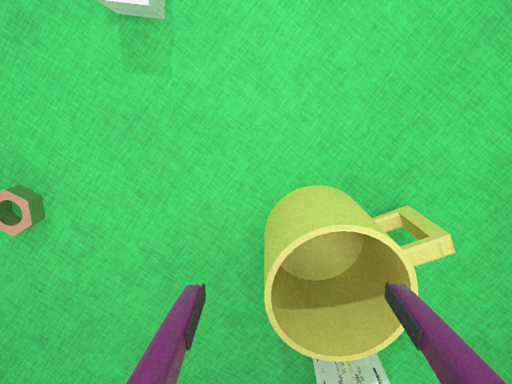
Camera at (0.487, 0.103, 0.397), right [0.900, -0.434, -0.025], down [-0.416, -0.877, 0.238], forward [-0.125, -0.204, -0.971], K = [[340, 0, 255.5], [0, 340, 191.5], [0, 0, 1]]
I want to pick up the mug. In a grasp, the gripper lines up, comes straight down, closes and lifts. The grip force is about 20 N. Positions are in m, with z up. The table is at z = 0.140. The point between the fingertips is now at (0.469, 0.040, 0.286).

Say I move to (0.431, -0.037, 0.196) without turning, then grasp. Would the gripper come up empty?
Yes.
